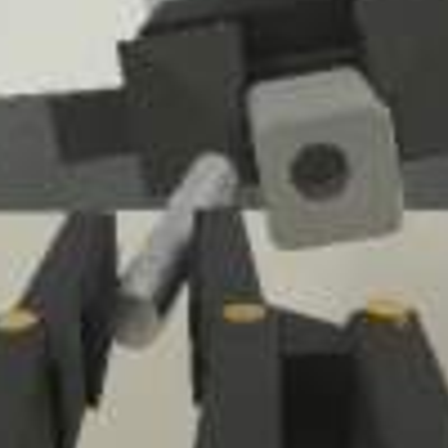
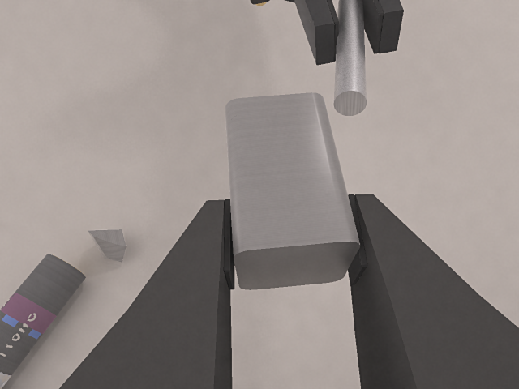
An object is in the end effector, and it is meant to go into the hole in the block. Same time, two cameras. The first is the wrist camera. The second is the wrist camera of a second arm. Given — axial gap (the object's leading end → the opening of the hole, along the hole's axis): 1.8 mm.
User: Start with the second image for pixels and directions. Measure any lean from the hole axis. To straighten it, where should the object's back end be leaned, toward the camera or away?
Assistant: It should be leaned toward the camera.
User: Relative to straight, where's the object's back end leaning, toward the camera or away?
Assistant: It's leaning away from the camera.
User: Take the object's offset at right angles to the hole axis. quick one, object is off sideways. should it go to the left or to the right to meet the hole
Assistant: to the left
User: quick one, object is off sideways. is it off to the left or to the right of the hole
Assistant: to the right
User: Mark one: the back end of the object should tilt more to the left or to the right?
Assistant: left
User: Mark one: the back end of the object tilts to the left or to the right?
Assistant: right
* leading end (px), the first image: (213, 176)
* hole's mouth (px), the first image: (320, 173)
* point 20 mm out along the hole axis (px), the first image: (331, 205)
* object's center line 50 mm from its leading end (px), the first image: (133, 317)
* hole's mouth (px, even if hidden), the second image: (279, 122)
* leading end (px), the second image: (350, 103)
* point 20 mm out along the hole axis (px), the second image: (271, 70)
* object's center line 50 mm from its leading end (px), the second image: (350, 5)
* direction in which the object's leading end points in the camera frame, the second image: [-0.14, 0.80, -0.59]
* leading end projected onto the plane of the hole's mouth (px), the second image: (351, 108)
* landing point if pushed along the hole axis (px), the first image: (213, 174)
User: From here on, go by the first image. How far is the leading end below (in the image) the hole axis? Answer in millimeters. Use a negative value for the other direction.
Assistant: 0
